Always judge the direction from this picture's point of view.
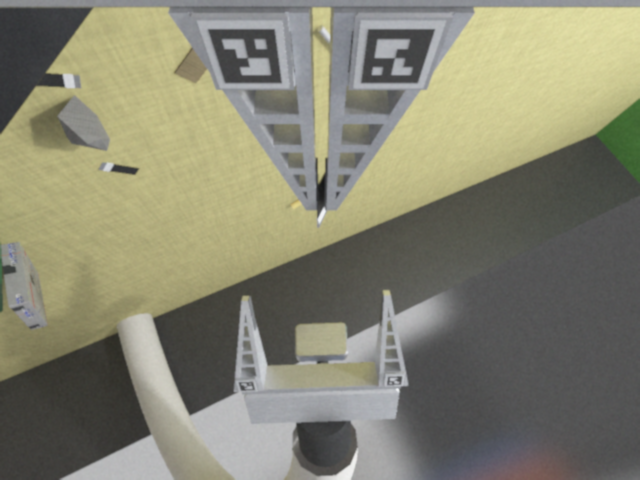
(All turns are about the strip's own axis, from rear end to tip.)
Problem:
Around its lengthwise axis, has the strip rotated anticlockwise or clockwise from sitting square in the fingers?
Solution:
clockwise

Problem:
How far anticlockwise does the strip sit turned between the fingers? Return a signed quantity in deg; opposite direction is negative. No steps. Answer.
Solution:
-23
